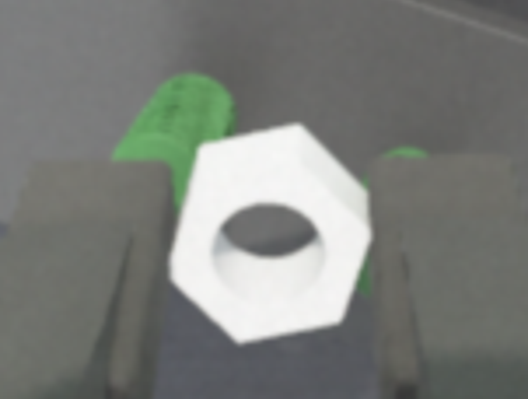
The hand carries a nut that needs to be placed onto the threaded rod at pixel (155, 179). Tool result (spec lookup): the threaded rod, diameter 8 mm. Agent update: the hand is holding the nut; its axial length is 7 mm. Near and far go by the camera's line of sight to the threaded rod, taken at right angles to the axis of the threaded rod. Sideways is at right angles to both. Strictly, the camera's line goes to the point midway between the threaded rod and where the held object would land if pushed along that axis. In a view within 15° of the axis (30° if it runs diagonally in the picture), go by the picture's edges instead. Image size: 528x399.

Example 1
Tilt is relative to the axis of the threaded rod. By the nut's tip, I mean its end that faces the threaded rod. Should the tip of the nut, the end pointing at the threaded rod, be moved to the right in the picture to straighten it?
Yes
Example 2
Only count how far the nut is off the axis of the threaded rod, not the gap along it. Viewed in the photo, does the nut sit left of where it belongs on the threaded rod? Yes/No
No
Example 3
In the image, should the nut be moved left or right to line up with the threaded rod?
Left
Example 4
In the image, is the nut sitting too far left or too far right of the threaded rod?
Right
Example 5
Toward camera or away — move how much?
4.7 mm away from the camera.
